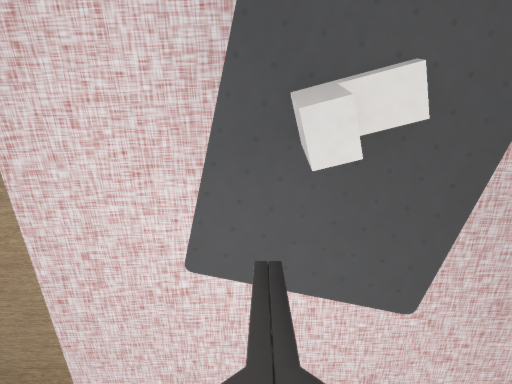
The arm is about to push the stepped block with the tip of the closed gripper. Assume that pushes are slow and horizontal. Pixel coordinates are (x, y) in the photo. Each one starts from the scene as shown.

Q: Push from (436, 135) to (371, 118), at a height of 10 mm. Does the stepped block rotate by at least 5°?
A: Yes

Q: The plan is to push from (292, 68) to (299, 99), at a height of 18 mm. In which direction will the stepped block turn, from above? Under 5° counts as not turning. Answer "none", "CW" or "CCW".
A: CCW

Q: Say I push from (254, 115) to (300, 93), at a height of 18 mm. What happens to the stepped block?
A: It slides, and turns clockwise by about 20° (seen from above).

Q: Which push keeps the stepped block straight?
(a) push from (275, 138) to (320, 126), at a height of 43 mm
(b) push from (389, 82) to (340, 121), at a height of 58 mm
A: (a)

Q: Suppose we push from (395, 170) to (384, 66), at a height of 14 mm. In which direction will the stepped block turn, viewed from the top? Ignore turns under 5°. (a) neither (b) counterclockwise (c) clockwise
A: b
